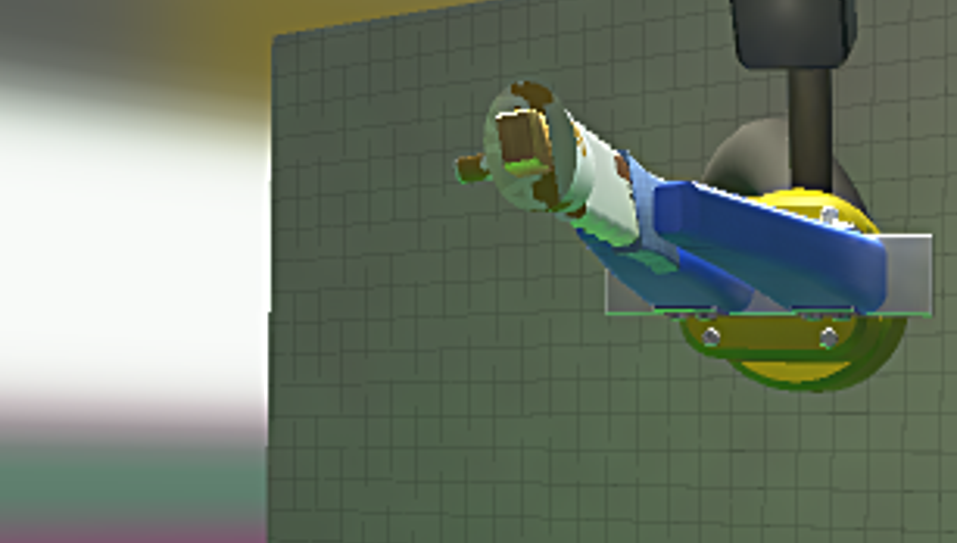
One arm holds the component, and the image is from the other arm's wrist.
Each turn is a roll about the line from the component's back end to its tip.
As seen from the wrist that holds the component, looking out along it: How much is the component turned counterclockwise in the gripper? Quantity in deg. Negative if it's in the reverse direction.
-9.7

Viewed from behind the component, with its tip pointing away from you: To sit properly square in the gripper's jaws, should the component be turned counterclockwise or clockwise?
counterclockwise

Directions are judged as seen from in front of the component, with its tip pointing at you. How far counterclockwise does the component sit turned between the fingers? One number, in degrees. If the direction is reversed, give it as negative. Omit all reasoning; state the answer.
9.7

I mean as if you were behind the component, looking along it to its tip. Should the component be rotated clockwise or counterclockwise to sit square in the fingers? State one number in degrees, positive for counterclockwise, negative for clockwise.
9.7
